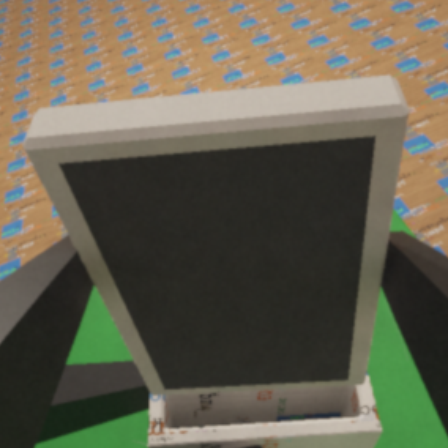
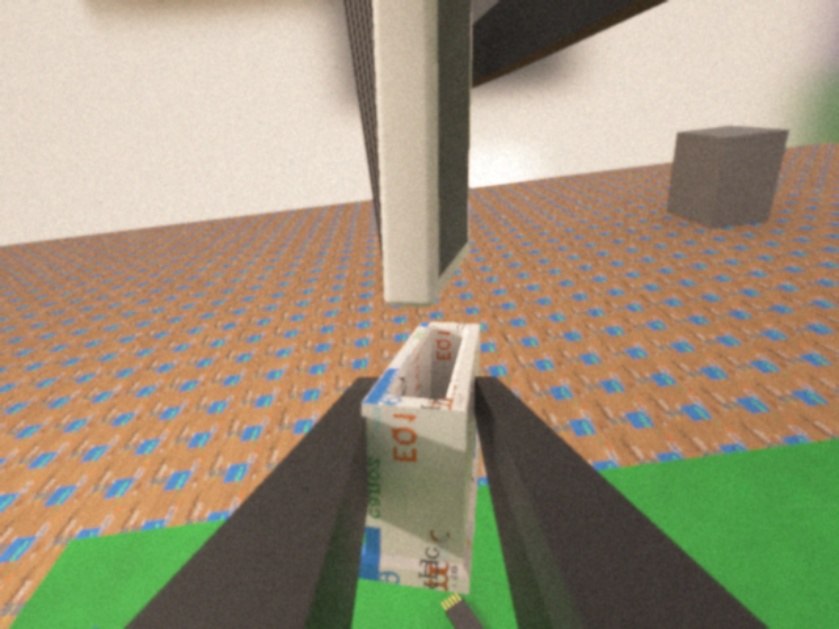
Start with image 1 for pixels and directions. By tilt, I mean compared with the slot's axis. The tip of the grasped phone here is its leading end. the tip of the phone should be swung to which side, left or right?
left
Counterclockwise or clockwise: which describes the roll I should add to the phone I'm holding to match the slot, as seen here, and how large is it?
Counterclockwise, 3°.
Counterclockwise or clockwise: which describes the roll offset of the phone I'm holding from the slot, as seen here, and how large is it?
Clockwise, 3°.
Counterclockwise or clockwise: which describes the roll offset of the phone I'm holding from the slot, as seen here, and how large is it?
Clockwise, 3°.
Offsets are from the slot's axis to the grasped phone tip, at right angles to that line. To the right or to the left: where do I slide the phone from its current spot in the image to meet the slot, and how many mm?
To the right, 2.5 mm
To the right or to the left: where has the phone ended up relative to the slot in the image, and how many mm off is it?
To the left, 2.5 mm
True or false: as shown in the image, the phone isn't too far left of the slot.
False
